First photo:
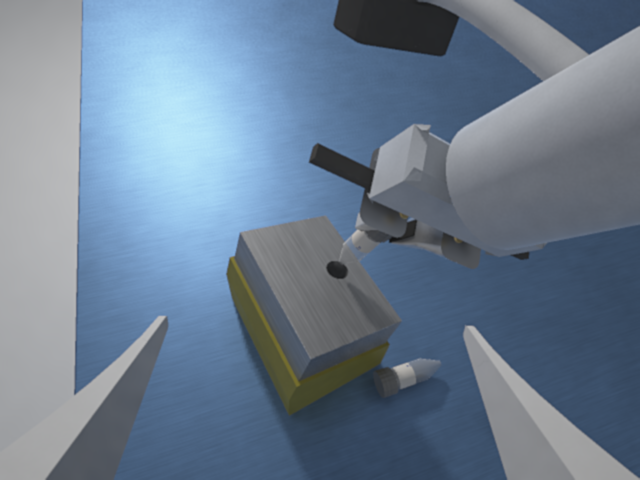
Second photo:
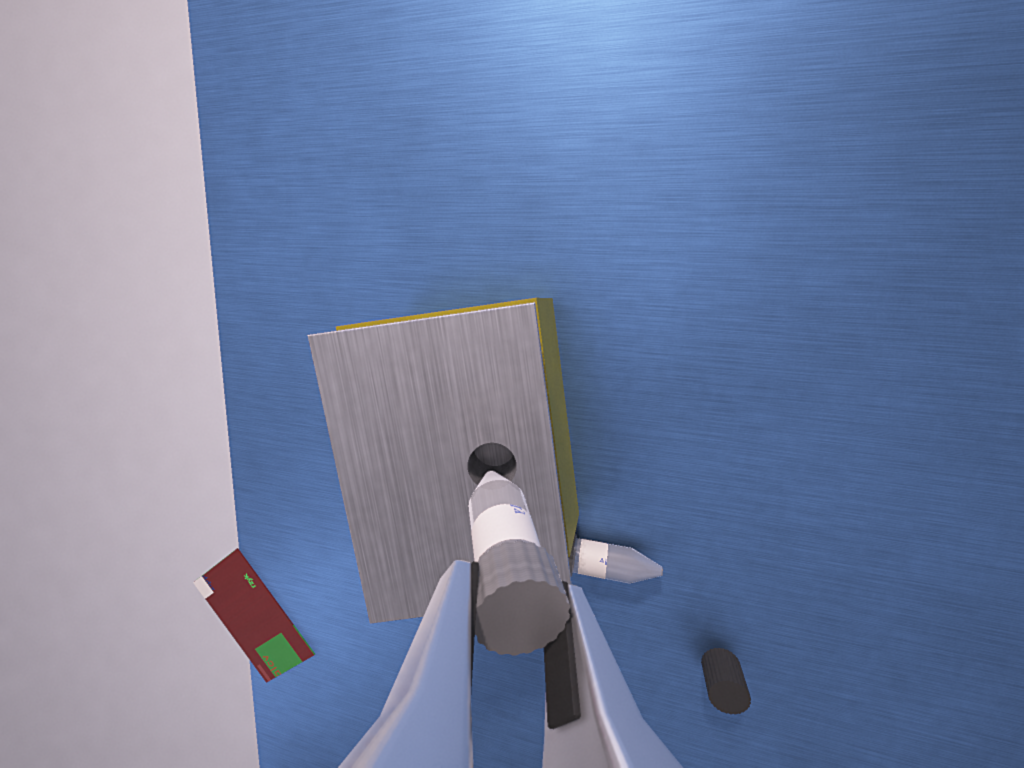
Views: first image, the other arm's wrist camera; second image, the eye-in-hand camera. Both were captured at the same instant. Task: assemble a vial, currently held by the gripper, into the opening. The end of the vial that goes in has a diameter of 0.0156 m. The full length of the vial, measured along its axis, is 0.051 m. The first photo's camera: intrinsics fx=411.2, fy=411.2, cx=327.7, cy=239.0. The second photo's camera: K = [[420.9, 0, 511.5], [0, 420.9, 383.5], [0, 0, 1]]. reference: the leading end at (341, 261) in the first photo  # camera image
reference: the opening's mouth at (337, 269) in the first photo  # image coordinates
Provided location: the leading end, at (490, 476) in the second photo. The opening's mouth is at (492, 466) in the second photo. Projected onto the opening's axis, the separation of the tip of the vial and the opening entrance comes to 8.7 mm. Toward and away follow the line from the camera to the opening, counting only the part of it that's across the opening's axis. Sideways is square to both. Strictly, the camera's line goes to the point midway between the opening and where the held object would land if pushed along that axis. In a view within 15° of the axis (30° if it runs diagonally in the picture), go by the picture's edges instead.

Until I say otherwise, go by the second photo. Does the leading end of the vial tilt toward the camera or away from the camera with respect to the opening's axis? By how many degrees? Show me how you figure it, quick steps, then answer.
Leading end at (490, 476)
50 mm back along its center line: (521, 615)
If it were straight, that would be at (478, 575)
The difference has a component of 40.0 px away from the camera
At about 4.72 px/mm, that's 40.0 / 4.72 = 8.5 mm
Its rear end leans asin(8.5 / 50) = 10° that way, so its leading end points toward the camera
Answer: Toward, 10°
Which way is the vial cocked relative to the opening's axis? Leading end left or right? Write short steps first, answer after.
Leading end at (490, 476)
50 mm back along its center line: (521, 615)
If it were straight, that would be at (478, 575)
The difference has a component of 47.7 px right
At about 5.19 px/mm, that's 47.7 / 5.19 = 9.2 mm
Its rear end leans asin(9.2 / 50) = 11° that way, so its leading end points left
Answer: Left
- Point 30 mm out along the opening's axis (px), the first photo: (352, 240)
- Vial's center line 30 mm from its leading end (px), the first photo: (366, 238)
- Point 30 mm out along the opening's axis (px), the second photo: (486, 507)
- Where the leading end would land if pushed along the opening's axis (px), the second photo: (492, 466)
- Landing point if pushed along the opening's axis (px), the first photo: (337, 269)
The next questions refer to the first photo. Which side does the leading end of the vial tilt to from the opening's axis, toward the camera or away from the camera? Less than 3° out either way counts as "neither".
neither
